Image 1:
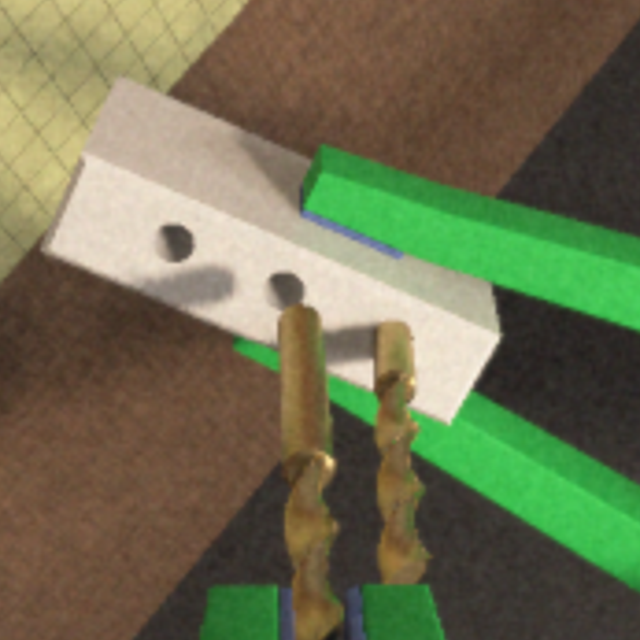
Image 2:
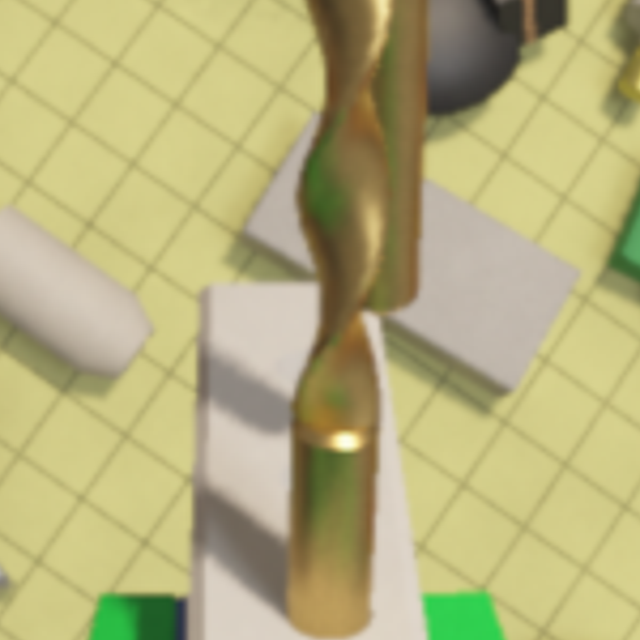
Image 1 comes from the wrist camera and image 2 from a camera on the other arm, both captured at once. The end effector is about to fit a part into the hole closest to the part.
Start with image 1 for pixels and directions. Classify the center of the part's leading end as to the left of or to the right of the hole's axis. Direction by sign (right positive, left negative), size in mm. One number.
2
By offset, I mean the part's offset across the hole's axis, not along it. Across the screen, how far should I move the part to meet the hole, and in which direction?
2 mm to the left
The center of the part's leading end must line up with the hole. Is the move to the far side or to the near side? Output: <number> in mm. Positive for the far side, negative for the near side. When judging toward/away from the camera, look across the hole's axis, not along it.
3
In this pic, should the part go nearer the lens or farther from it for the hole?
Farther
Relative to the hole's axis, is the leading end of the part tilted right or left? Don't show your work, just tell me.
Left
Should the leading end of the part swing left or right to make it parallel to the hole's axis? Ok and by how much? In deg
Right, 3°
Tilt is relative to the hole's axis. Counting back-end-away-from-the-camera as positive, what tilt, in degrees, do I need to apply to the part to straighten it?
-3 degrees
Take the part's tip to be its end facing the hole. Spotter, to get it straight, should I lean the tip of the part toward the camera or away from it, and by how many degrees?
Away from the camera, 3°
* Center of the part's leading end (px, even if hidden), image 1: (300, 321)
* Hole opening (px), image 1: (284, 291)
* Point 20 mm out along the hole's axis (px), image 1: (278, 353)
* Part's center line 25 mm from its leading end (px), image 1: (305, 421)
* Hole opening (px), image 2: (318, 477)
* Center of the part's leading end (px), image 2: (378, 298)
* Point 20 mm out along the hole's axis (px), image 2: (325, 247)
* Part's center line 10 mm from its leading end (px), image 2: (381, 177)
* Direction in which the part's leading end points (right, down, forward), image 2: [0.02, 0.84, 0.54]
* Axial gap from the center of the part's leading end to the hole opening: 16 mm
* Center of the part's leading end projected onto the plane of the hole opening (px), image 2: (369, 485)
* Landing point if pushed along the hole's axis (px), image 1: (303, 271)
